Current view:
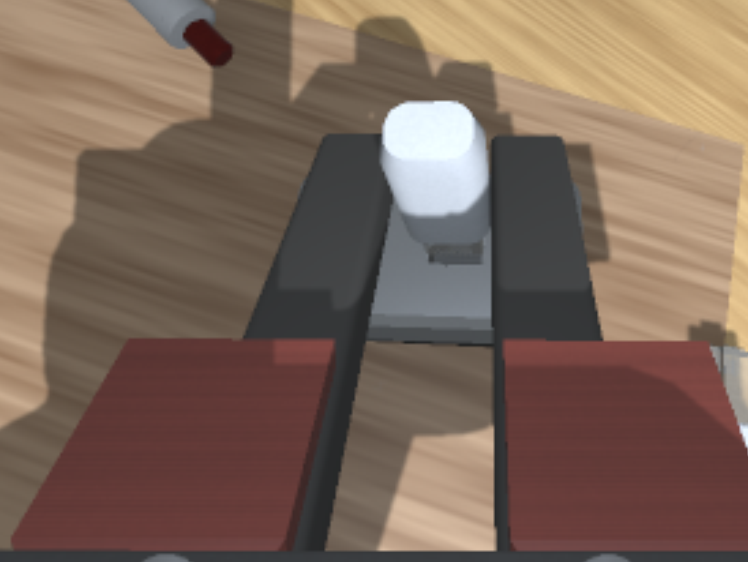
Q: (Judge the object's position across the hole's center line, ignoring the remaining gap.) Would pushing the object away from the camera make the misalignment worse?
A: No
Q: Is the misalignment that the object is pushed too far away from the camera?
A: No
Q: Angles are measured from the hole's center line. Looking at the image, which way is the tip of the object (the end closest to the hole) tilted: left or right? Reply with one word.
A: right
